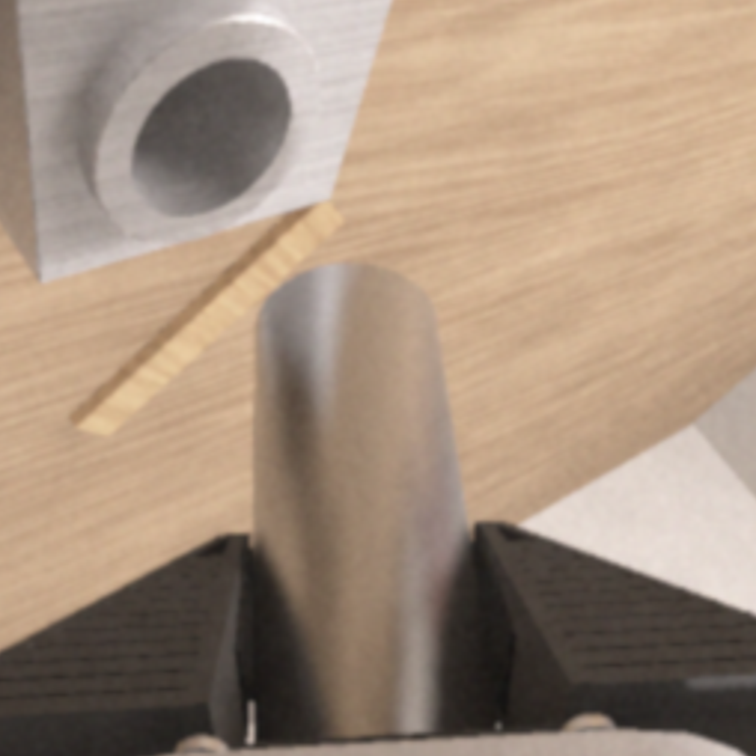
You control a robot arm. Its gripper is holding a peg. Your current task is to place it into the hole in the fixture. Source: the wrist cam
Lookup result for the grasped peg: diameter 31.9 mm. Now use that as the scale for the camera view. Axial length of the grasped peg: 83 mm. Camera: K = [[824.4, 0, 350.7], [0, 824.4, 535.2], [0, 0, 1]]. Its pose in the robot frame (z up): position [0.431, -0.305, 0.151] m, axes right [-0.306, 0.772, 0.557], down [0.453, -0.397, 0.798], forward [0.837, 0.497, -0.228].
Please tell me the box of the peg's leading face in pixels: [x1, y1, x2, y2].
[254, 263, 437, 395]

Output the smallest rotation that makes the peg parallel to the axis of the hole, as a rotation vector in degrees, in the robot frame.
[-33, 3, 0]

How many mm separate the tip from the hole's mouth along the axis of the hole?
46 mm

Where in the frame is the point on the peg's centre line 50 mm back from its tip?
(365, 593)

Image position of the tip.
(346, 335)

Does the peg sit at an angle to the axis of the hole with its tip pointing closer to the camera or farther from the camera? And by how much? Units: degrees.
farther, 25 deg

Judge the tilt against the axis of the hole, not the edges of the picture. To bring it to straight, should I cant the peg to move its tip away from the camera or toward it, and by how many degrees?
Tip toward the camera, 25°

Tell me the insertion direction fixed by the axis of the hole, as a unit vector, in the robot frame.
[0.00, 0.00, -1.00]

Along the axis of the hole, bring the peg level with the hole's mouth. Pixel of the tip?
(208, 150)

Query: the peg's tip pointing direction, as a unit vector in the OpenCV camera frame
[-0.06, -0.86, 0.51]

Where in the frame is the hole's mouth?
(213, 144)

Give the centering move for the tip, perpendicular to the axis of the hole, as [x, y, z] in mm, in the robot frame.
[-1.2, 1.0, 0.0]
